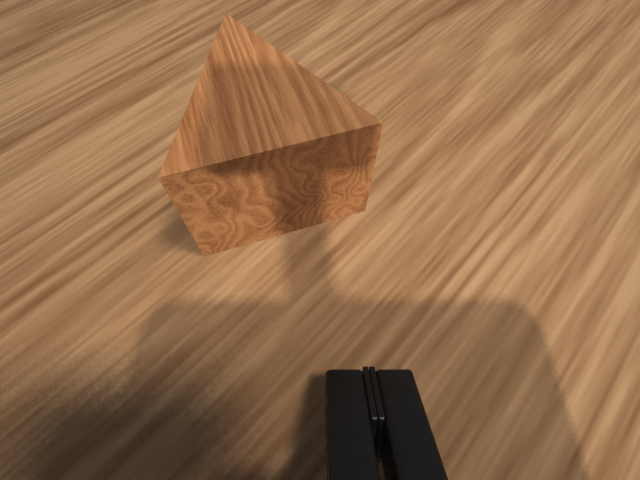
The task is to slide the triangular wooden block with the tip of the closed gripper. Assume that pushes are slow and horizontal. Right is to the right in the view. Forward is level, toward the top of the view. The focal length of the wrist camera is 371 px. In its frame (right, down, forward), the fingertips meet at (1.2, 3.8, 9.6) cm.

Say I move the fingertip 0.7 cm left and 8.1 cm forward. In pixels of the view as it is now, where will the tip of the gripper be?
(334, 151)

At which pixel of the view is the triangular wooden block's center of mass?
(265, 148)

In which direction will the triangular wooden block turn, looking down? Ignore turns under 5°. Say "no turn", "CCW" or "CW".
CCW
